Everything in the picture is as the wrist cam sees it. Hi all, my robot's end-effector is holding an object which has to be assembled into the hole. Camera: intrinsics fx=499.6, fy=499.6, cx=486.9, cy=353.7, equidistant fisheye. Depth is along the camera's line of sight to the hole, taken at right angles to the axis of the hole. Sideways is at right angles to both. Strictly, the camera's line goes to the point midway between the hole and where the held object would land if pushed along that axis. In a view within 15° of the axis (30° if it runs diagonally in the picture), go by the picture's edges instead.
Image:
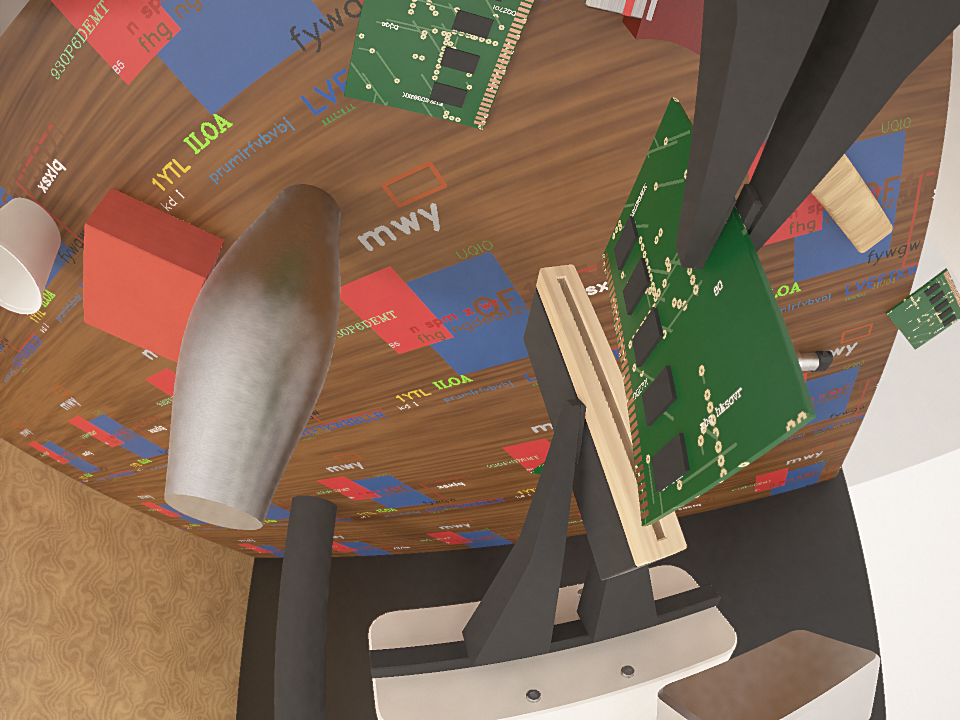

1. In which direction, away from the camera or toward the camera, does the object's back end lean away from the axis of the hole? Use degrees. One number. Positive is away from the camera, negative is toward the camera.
3.0
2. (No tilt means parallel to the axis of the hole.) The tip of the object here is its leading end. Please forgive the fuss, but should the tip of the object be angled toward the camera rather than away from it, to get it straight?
No
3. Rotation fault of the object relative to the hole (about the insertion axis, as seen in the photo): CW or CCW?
CW
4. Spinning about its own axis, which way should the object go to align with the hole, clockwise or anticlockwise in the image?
It should go anticlockwise.
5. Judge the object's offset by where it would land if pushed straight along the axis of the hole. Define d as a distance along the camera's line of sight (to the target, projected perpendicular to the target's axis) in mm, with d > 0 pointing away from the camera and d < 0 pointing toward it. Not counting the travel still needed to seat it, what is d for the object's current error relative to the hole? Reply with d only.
3.1
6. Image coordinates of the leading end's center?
[624, 371]
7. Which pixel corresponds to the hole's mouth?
[608, 393]
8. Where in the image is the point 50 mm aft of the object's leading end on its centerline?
[727, 217]
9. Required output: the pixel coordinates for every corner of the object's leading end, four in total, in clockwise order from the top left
[602, 261], [607, 261], [647, 519], [640, 519]
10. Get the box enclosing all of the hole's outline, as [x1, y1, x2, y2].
[559, 279, 664, 534]
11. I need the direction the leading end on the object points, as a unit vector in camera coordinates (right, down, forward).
[-0.14, 0.54, 0.83]
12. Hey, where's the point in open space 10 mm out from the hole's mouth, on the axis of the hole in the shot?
[621, 373]
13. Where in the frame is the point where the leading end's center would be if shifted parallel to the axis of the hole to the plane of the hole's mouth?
[616, 385]
